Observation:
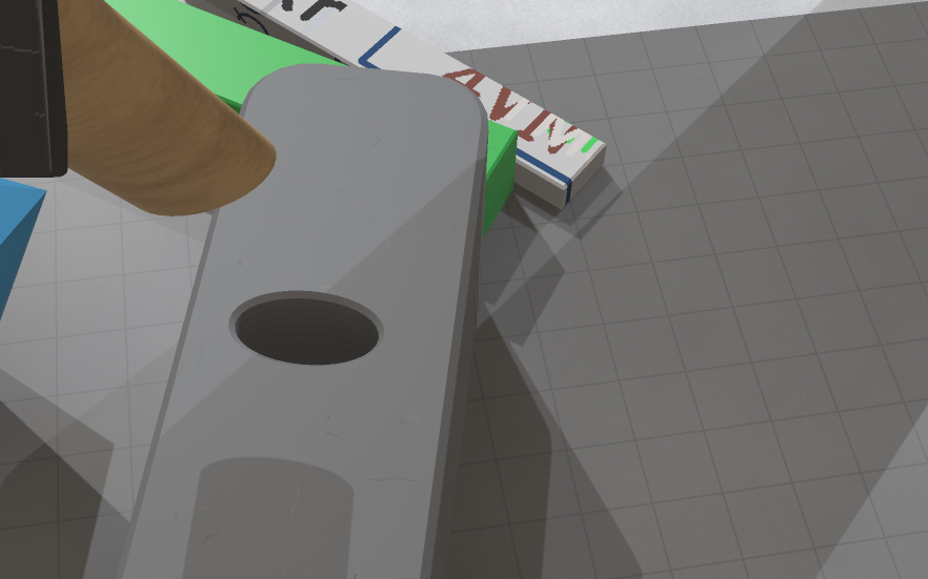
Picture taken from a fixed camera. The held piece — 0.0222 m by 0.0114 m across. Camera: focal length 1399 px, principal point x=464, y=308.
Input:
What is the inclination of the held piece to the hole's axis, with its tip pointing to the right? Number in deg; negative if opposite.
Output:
18
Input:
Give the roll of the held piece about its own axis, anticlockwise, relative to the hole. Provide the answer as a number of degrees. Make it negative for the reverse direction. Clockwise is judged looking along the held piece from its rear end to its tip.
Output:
16
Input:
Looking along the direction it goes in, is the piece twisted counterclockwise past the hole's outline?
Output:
Yes.
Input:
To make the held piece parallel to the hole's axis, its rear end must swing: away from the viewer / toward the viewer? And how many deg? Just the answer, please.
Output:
Away, 20°
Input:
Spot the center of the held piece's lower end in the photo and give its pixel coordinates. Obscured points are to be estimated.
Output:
x=204, y=174
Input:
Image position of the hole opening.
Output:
x=306, y=328
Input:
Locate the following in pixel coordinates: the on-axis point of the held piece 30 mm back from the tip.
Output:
x=103, y=104
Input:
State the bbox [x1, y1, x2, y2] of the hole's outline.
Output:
[234, 295, 378, 361]
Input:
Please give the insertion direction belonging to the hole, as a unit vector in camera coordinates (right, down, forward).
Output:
[-0.02, 0.57, 0.82]
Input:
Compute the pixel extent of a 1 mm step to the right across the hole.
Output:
6.2
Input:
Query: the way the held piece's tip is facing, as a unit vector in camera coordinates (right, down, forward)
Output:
[0.22, 0.18, 0.96]
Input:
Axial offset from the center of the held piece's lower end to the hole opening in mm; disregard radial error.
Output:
39 mm
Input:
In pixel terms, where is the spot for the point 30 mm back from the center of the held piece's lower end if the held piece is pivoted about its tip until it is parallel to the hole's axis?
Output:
x=171, y=15
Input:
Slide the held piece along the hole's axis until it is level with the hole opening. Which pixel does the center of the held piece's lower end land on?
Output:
x=235, y=329
